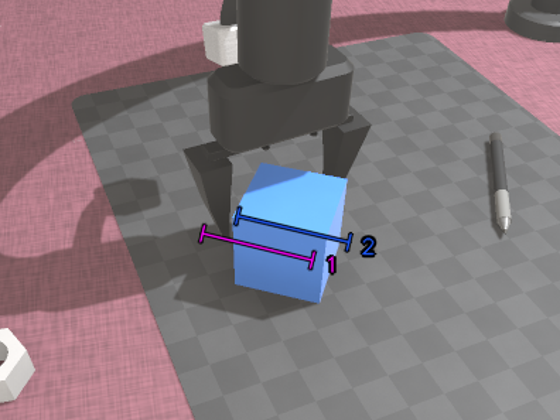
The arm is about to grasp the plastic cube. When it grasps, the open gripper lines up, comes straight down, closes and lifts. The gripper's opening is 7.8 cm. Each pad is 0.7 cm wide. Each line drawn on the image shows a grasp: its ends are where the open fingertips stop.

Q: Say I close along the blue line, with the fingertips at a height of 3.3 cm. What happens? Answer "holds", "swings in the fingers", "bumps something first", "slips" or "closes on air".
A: holds
